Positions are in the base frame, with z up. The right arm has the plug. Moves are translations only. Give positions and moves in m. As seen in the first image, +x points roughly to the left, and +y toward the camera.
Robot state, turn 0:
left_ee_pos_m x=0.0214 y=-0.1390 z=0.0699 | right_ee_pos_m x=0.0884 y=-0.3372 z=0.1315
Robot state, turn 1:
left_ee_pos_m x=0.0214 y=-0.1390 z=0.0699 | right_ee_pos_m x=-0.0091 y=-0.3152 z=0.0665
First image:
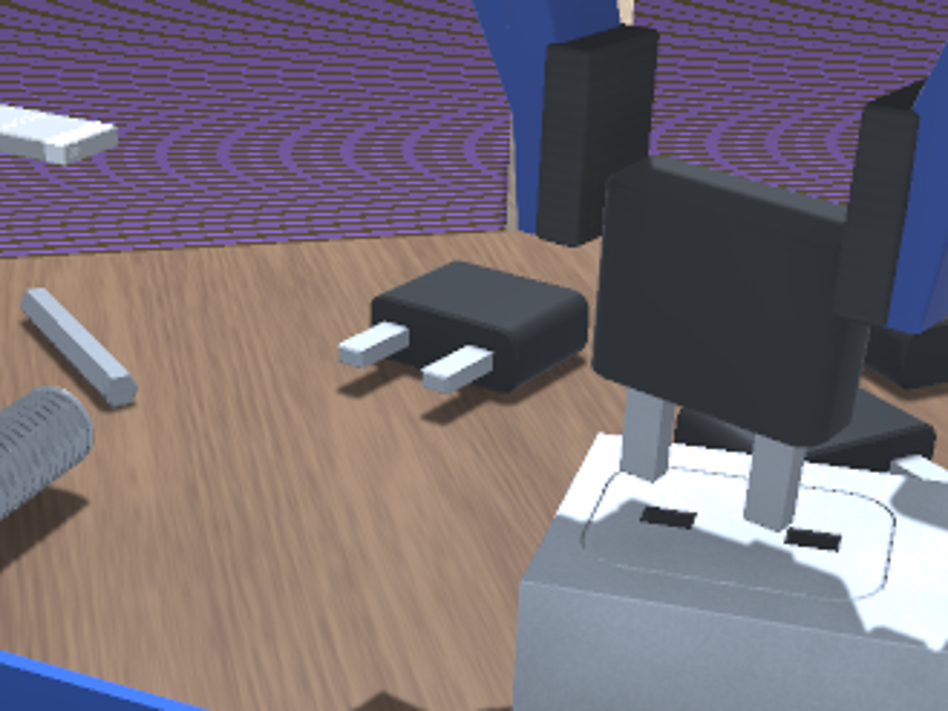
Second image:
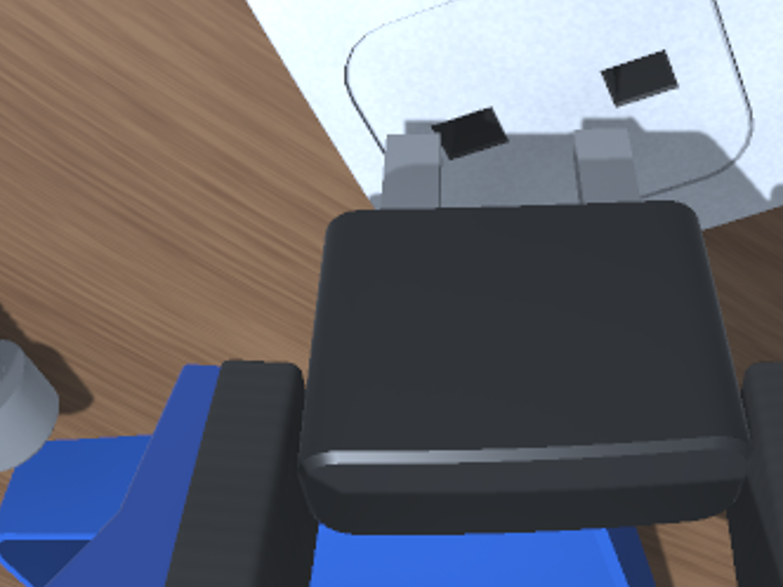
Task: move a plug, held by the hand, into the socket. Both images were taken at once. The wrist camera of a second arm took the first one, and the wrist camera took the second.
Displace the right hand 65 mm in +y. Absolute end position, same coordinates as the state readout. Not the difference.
x=-0.0091 y=-0.2502 z=0.0665
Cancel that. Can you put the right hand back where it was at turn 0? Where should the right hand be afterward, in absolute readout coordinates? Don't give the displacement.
x=0.0884 y=-0.3372 z=0.1315
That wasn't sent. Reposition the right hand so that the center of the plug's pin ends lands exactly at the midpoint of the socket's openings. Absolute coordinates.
x=-0.0149 y=-0.3138 z=0.0624
